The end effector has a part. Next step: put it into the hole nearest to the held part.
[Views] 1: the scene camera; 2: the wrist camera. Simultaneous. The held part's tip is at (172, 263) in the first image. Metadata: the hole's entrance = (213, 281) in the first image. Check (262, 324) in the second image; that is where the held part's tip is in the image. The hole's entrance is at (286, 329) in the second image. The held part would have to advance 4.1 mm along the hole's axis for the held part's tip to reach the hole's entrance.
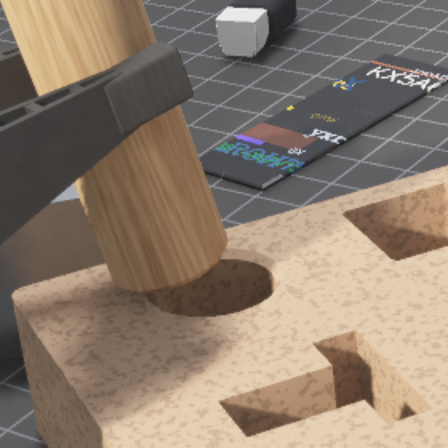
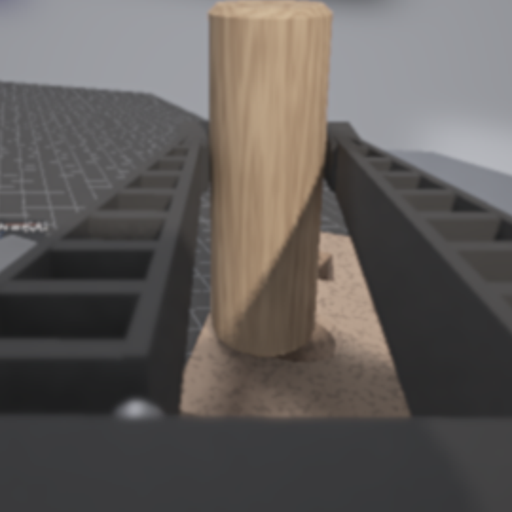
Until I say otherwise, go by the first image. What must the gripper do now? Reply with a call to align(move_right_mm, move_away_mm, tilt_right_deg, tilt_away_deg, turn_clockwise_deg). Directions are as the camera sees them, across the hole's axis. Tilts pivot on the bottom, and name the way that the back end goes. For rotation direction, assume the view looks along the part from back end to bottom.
align(9.7, -4.5, 12, -1, 0)
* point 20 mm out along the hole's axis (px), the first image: (204, 210)
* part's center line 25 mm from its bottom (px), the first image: (139, 177)
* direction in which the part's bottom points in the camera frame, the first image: [0.30, 0.81, 0.51]
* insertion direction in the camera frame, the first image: [0.10, 0.84, 0.53]
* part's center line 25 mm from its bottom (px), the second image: (264, 249)
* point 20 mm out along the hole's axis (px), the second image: (295, 267)
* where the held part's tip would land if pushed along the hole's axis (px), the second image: (261, 337)
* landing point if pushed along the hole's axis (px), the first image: (174, 278)
